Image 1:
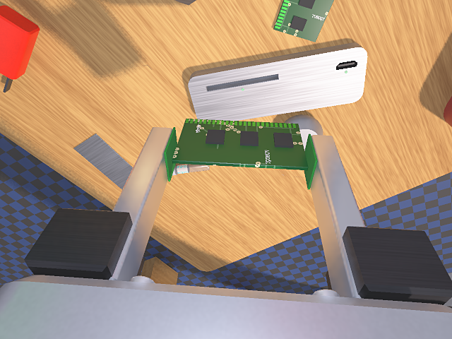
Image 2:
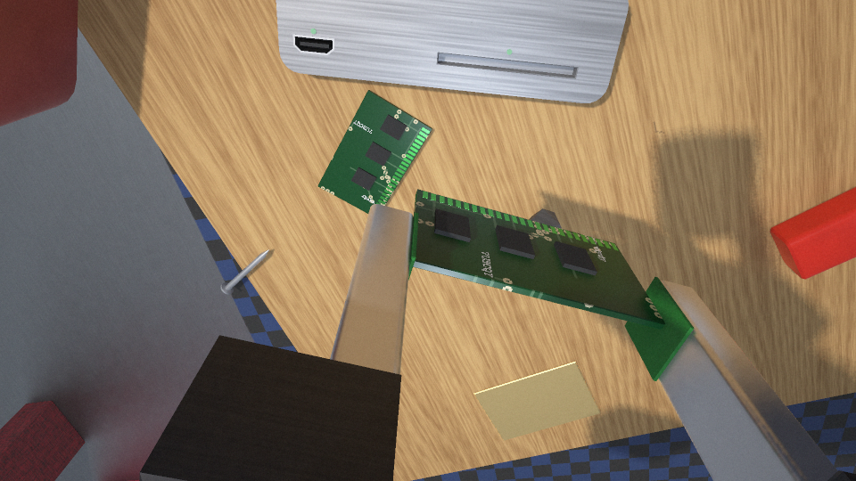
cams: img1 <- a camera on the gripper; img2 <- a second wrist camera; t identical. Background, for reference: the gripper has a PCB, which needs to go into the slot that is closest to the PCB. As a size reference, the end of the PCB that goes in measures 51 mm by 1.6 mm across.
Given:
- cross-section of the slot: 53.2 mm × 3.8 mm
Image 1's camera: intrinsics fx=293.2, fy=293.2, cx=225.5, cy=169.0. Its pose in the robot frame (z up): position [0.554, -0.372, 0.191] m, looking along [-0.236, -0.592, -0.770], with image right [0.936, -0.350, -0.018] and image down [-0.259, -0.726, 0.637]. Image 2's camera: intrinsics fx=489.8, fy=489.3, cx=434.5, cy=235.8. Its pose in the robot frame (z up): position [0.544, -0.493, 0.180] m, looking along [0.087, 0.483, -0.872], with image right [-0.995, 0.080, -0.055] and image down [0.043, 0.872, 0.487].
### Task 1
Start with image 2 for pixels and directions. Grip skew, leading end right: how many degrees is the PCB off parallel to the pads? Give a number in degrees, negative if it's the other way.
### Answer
0
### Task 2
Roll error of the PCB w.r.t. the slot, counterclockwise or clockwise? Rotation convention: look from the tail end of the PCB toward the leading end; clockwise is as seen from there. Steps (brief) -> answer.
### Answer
Across its leading end, its midline runs from [418, 192] to [611, 245]
Matched to the slot, that would run from [415, 210] to [618, 228]
So it's rolled about 11° clockwise
Answer: Clockwise
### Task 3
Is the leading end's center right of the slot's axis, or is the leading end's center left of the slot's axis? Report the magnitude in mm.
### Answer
Left, 2.6 mm
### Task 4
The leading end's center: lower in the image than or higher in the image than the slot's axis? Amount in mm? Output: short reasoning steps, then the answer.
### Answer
Leading end at [517, 219], slot at [507, 65]
Gap along the axis ≈ 90.1 mm
Pushed straight in, it lands at [497, 117]
Its miss has a component of 51.6 px down in the image
Scale that way ≈ 2.59 px/mm
Offset = 51.6 / 2.59 = 19.9 mm
Answer: Lower, 19.9 mm
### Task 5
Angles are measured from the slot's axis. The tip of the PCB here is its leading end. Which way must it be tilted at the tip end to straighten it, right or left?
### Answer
right
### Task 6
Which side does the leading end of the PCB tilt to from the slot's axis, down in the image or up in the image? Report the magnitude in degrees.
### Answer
0°
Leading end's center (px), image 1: [241, 122]
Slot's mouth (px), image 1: [241, 83]
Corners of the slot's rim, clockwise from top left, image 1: [206, 86], [278, 74], [278, 79], [207, 91]
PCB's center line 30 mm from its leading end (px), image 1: [239, 163]
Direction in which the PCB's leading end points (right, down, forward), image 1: [0.07, -0.64, 0.76]
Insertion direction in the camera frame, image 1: [0.02, -0.64, 0.77]
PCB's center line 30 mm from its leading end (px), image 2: [540, 292]
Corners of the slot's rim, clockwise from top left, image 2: [438, 53], [577, 67], [575, 78], [437, 63]
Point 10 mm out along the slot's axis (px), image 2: [509, 70]
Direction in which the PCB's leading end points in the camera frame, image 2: [0.01, -0.49, 0.87]
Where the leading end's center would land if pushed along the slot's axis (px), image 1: [238, 55]
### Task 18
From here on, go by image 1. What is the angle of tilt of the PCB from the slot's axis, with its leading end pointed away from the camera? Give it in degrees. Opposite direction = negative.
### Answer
0
